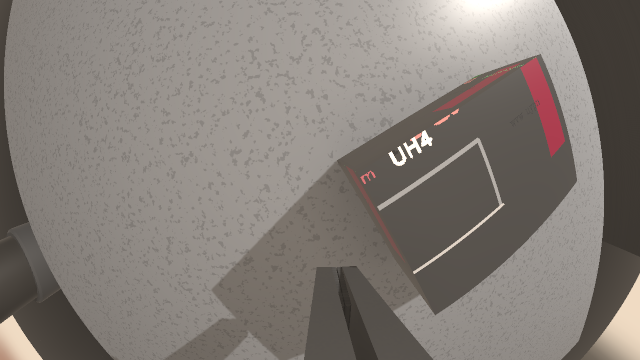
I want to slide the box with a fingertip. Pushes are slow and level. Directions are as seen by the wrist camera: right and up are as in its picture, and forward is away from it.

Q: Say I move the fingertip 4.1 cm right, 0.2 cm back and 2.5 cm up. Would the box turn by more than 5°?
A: No.
